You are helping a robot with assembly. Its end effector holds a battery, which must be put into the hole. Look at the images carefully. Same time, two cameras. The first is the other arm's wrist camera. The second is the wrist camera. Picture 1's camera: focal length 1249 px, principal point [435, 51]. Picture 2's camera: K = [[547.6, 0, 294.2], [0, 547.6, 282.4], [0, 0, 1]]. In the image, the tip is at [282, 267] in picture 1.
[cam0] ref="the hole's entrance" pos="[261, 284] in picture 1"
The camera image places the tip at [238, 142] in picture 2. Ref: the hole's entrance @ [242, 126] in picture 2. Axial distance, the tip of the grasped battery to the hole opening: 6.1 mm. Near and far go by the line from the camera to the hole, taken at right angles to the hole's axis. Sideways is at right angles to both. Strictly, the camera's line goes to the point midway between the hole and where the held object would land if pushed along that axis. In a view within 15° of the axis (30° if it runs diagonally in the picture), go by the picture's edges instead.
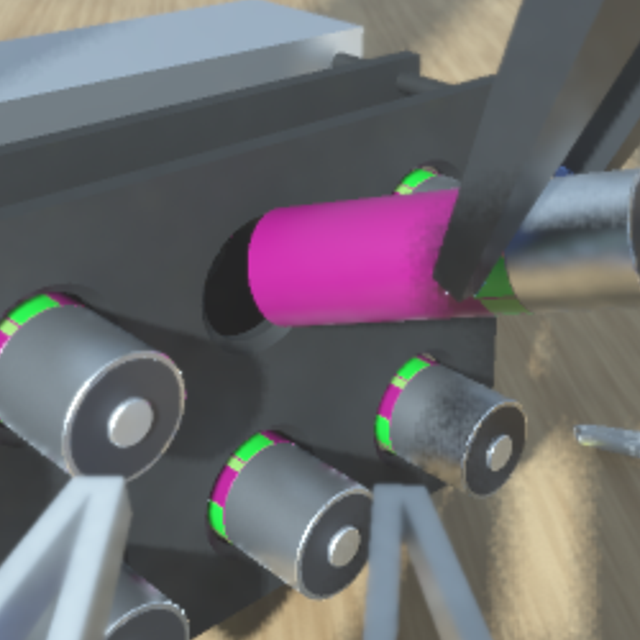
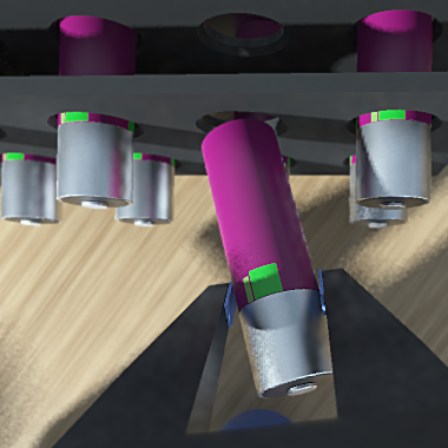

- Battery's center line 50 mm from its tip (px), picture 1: [536, 245]
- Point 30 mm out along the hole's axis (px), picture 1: [376, 341]
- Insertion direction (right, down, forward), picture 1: [-0.73, -0.20, 0.65]
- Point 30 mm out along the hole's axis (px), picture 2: [240, 229]
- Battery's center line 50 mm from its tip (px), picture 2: [281, 308]
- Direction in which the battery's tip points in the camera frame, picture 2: [-0.24, -0.91, 0.33]
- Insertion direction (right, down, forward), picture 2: [0.01, -1.00, 0.02]
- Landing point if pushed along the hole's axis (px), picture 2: [239, 120]
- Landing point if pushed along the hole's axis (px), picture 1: [261, 256]
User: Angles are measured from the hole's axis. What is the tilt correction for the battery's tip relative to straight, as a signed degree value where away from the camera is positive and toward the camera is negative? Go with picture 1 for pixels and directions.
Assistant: +3°
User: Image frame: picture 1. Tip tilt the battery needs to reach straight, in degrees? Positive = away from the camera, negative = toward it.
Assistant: +3°
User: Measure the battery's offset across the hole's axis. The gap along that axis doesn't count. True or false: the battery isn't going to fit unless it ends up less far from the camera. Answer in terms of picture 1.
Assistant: False
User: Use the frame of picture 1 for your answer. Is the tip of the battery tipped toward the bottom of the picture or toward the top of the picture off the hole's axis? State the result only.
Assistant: Down
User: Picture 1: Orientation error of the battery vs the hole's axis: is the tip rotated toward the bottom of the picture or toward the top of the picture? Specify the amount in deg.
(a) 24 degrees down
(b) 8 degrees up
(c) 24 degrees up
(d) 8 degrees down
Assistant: a
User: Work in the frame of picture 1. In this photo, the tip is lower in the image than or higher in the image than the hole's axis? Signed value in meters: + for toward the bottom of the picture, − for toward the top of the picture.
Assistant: -0.004
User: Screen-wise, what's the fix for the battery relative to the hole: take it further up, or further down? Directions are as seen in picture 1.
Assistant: Take it further down on the screen.
